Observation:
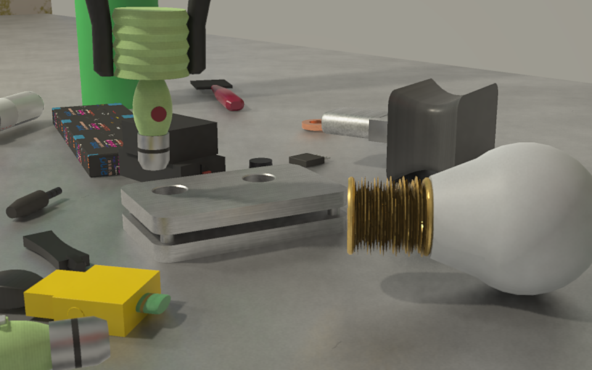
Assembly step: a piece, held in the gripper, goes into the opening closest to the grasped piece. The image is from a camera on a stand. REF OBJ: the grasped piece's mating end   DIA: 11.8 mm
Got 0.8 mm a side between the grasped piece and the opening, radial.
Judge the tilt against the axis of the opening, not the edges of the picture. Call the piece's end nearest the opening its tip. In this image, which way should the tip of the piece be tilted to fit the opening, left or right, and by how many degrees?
Right, 2 degrees

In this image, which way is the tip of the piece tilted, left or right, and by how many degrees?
Left, 2 degrees

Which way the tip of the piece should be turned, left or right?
It should be turned to the right.

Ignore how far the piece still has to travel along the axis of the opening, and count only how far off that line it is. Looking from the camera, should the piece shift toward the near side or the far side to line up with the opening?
Far side

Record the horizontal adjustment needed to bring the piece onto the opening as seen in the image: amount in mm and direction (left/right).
5.5 mm right

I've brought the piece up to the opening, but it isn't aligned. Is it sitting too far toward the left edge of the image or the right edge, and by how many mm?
The left edge, 5.5 mm
